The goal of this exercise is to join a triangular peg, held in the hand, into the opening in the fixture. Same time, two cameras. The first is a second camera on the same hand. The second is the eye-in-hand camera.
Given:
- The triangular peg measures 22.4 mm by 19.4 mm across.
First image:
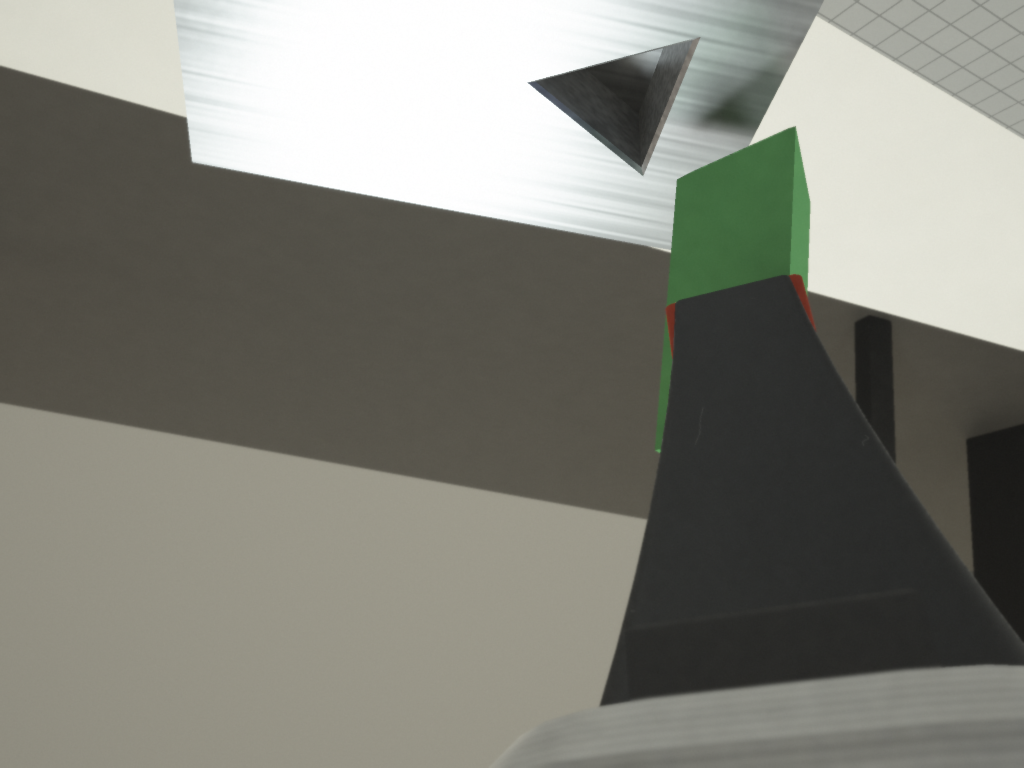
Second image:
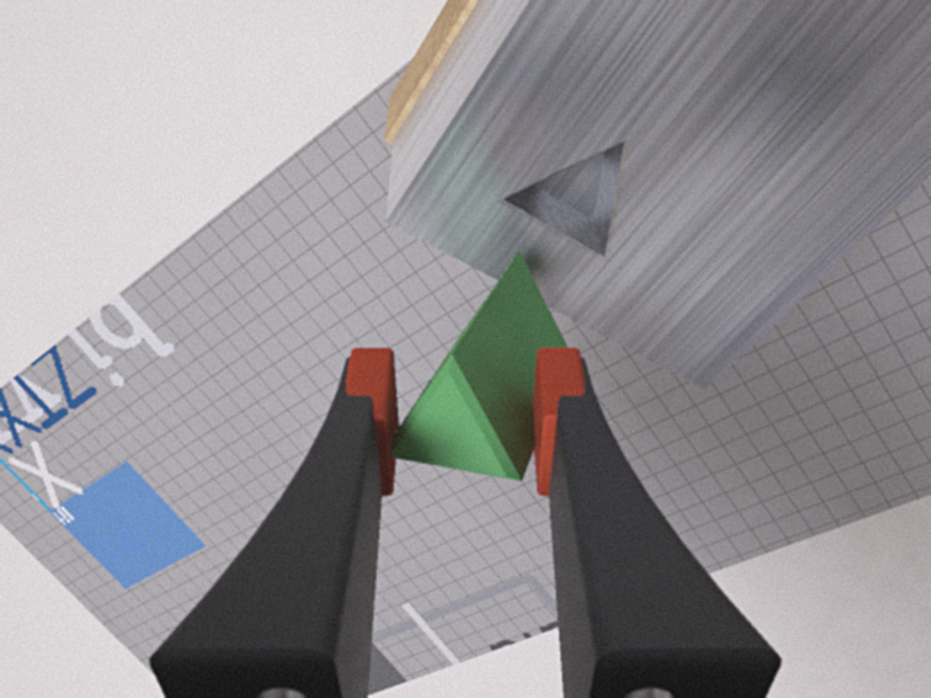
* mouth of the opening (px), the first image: (622, 102)
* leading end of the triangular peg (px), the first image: (760, 164)
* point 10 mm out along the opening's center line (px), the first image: (624, 142)
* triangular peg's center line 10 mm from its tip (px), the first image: (757, 223)
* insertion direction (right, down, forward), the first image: [0.05, -0.80, 0.59]
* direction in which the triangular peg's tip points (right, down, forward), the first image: [0.12, -0.95, 0.28]
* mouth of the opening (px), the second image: (577, 202)
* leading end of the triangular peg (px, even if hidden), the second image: (517, 311)
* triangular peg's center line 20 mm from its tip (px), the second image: (492, 356)
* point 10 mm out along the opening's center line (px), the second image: (585, 229)
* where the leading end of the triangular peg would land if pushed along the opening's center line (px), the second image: (513, 285)
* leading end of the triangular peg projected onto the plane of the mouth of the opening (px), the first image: (753, 127)
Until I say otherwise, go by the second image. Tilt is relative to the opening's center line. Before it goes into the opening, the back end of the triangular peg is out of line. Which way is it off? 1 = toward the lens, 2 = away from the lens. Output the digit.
1
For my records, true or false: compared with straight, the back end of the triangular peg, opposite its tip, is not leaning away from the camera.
True
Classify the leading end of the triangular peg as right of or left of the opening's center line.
left
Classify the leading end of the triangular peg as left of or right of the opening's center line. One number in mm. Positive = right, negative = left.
-15.2
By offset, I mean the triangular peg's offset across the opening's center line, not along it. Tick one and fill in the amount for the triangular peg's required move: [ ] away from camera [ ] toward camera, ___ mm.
Toward camera, 15.5 mm
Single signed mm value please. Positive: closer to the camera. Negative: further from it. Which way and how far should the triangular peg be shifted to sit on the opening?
15.5
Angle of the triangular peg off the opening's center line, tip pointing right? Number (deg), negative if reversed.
14.1
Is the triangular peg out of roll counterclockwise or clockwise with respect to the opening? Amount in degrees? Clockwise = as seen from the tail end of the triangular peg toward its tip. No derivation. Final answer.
32.5° counterclockwise
